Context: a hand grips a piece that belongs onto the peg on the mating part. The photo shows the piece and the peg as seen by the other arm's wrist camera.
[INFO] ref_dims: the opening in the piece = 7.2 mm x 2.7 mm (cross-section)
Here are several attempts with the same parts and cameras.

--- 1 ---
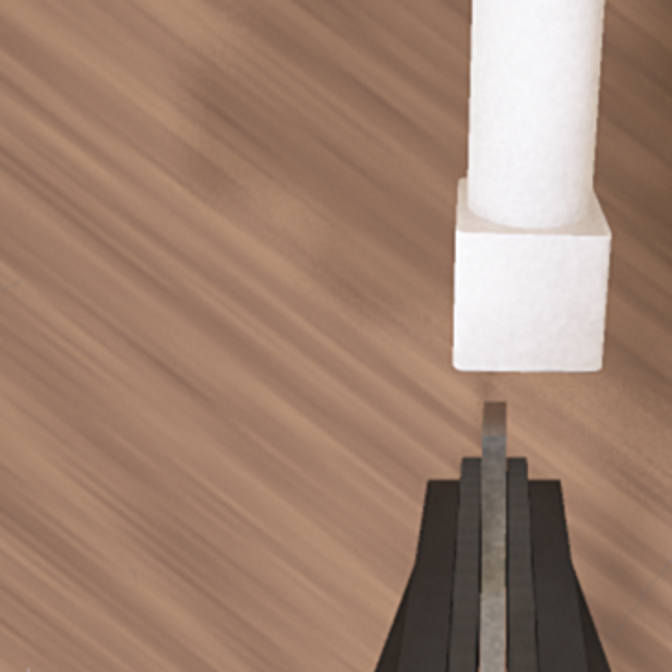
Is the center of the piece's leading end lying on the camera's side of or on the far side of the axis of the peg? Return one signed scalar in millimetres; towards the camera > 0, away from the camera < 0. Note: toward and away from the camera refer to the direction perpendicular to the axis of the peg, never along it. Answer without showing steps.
-2.4
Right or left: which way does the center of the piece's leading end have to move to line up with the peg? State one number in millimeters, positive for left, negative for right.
2.8
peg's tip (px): (494, 418)

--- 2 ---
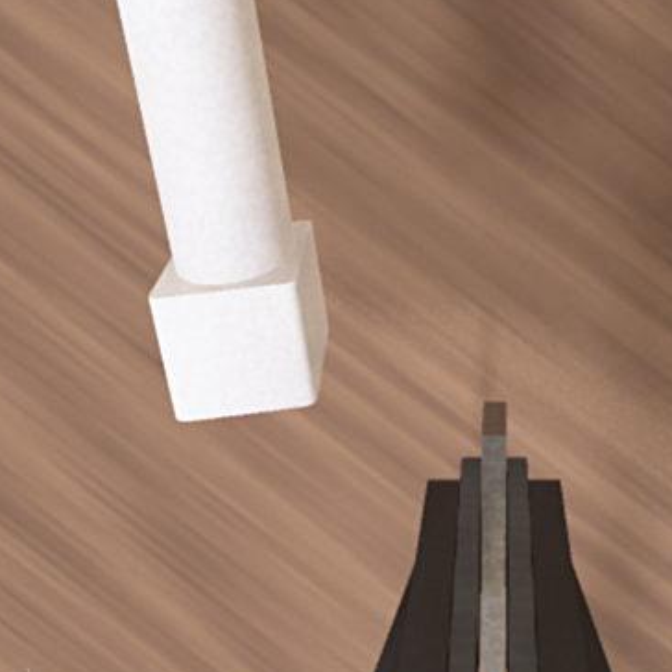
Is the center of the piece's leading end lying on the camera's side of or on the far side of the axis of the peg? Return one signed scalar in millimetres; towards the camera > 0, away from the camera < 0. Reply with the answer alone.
-11.9
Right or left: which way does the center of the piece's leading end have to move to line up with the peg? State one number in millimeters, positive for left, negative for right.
-24.2
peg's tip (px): (494, 418)

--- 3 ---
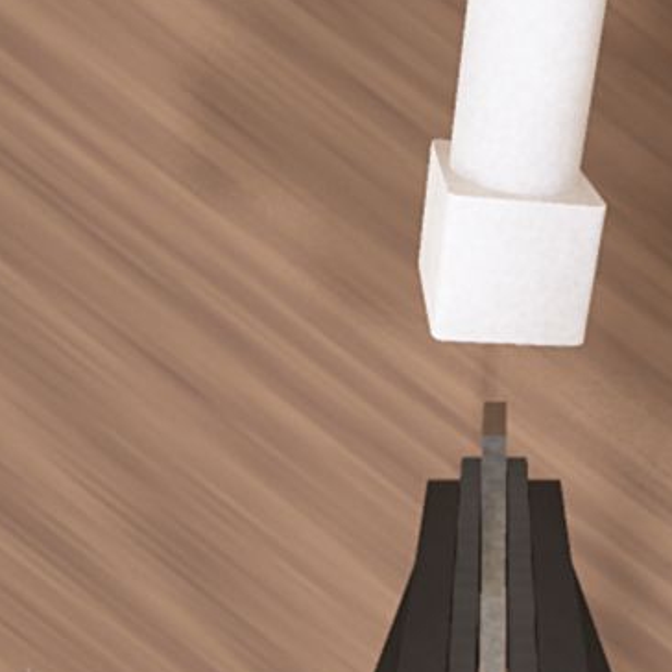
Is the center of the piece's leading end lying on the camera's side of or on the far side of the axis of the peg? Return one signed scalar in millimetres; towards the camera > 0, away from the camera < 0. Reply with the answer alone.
0.0
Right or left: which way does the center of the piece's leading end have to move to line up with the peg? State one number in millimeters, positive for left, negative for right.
0.0
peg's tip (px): (494, 418)

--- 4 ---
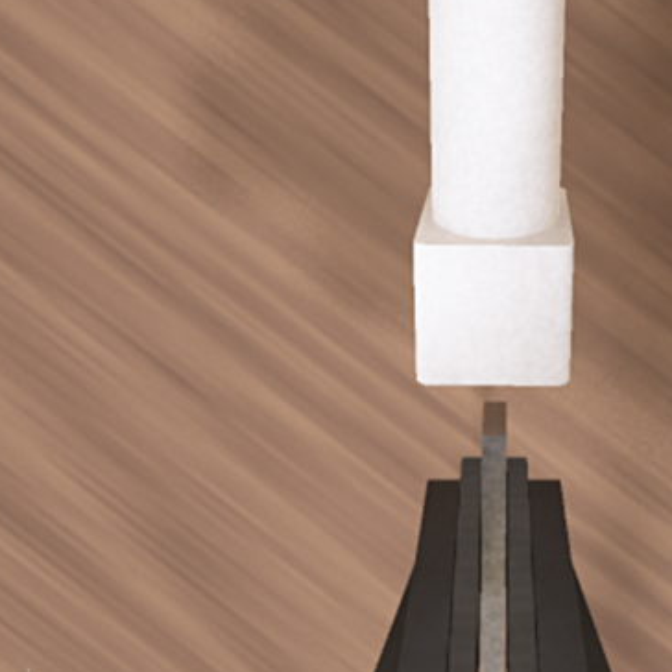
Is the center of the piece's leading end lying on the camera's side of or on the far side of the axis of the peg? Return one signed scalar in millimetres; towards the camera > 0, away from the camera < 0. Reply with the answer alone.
0.0
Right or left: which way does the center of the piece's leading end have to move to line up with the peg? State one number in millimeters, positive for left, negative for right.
0.0
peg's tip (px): (494, 418)

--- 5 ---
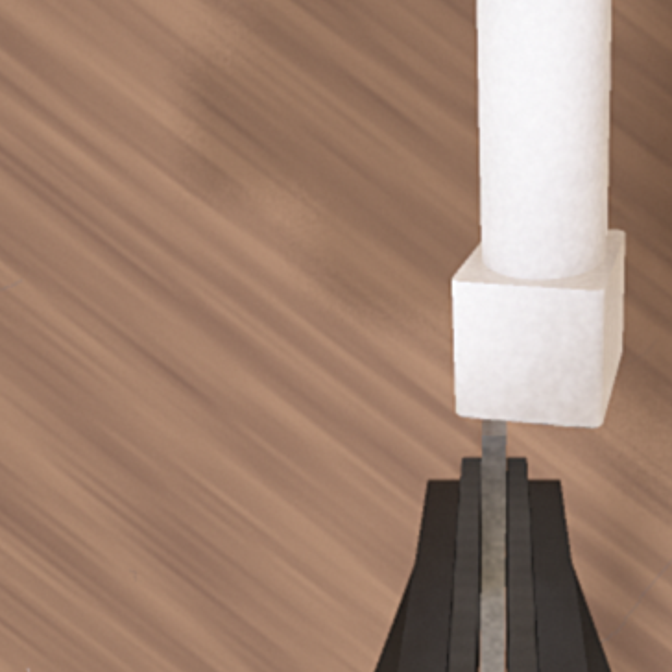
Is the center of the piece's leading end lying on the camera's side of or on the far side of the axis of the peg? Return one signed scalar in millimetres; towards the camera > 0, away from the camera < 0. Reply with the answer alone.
-0.3
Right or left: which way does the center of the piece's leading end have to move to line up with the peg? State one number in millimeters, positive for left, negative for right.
5.0
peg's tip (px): (494, 418)

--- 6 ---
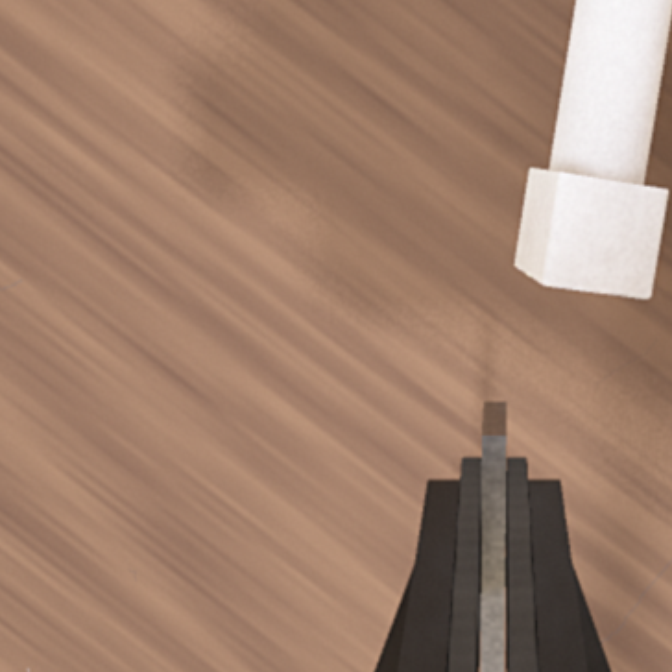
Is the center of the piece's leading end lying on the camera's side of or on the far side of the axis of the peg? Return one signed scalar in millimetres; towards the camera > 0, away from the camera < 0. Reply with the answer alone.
-29.8
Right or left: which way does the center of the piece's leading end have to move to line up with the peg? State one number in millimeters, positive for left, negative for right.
9.2
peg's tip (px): (494, 418)

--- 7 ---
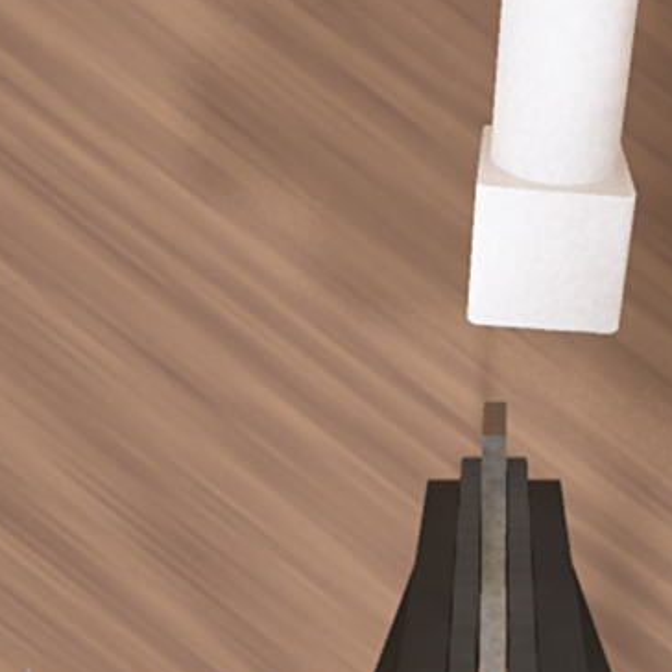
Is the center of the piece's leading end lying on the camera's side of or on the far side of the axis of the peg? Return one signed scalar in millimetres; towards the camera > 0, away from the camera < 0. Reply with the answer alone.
-2.3
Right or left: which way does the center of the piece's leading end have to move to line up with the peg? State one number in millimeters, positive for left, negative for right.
4.5
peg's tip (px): (494, 418)

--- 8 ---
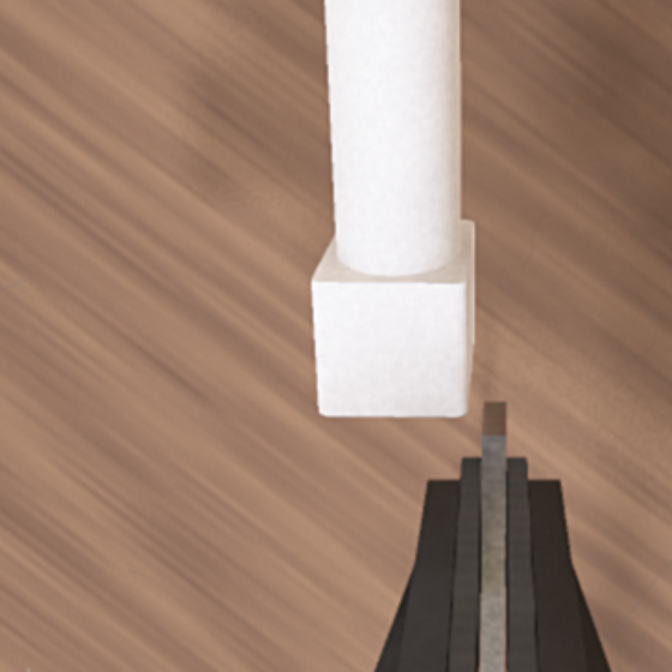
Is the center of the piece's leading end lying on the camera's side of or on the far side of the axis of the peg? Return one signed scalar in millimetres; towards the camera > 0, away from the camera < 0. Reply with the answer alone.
-2.5
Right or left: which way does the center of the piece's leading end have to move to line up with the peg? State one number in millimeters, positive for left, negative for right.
-9.3
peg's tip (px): (494, 418)
